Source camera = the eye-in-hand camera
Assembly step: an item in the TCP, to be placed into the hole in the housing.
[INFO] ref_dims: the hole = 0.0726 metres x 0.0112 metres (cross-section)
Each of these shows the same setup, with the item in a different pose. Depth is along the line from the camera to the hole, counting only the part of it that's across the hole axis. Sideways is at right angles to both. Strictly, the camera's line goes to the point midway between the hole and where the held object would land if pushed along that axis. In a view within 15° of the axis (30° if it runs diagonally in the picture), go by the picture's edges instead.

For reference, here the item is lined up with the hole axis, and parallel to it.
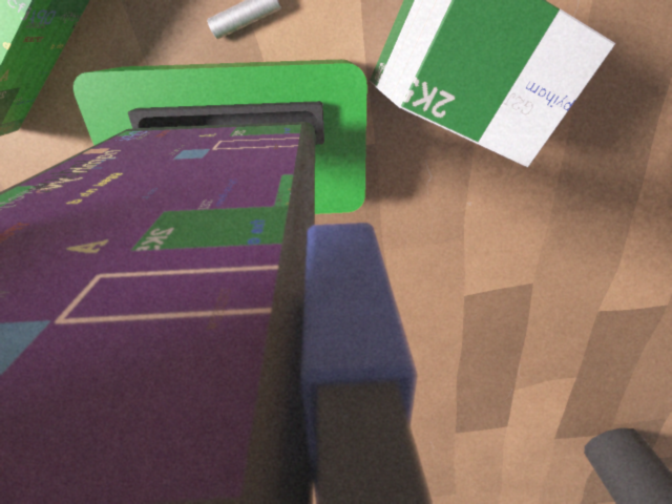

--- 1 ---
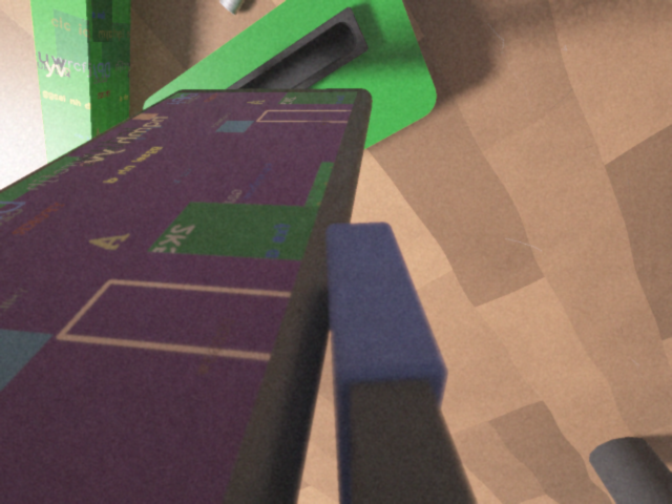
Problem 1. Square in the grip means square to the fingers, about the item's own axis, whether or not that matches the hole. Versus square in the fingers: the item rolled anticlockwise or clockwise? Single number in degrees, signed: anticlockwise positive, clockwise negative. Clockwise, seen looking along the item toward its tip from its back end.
1

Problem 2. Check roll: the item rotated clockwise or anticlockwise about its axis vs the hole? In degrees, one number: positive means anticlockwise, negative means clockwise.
-27
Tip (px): [271, 102]

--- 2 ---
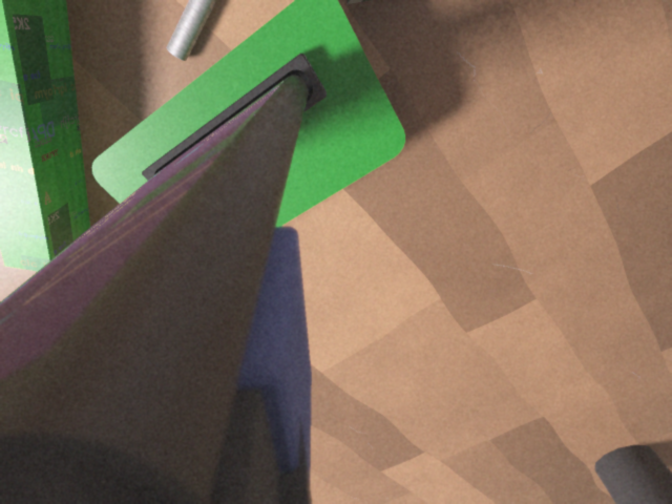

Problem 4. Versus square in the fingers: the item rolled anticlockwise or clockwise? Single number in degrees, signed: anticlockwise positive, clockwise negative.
31

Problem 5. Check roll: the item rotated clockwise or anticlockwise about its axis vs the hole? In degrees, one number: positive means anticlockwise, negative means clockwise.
0
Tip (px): [226, 138]

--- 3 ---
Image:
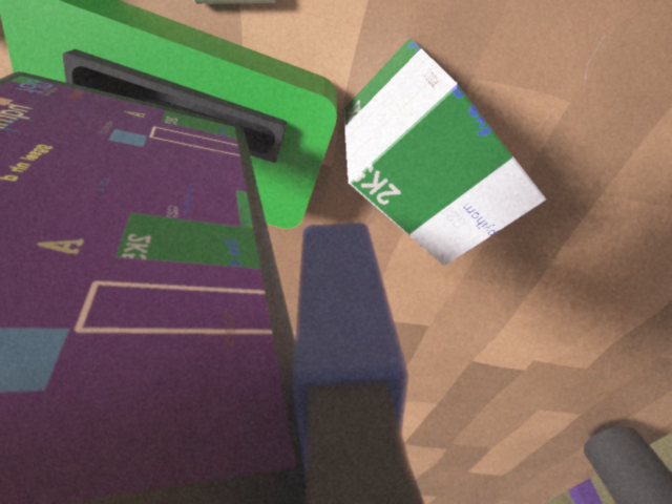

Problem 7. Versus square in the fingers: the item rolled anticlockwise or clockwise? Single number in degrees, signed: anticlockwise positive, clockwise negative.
-20

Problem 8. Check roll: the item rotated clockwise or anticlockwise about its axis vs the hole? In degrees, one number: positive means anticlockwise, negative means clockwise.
0
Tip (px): [140, 114]

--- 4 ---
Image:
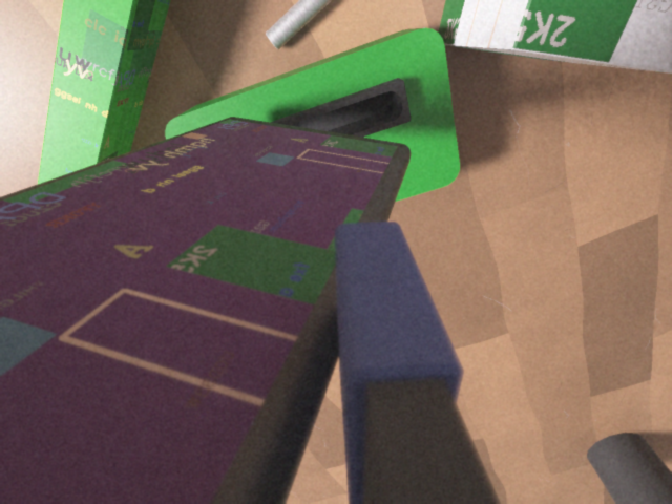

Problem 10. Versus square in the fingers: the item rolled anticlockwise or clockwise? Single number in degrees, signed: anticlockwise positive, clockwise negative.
-7

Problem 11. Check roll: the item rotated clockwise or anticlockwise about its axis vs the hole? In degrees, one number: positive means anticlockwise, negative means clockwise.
-22
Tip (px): [313, 142]

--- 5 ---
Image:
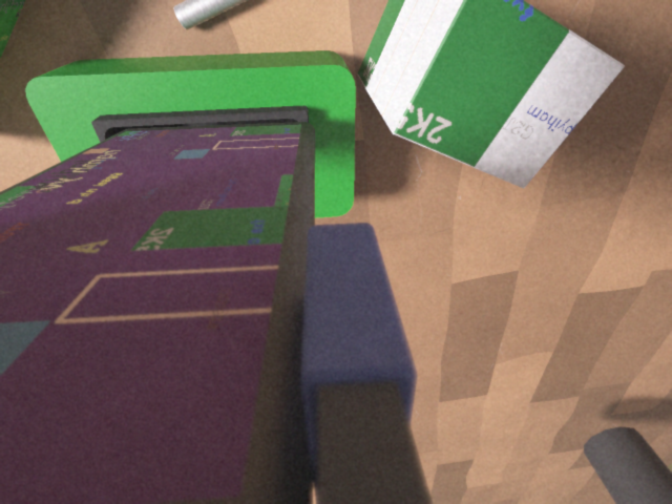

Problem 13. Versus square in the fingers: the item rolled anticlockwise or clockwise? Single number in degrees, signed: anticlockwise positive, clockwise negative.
0

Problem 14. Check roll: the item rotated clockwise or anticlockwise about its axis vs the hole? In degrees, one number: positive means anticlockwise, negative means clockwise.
0
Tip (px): [220, 137]
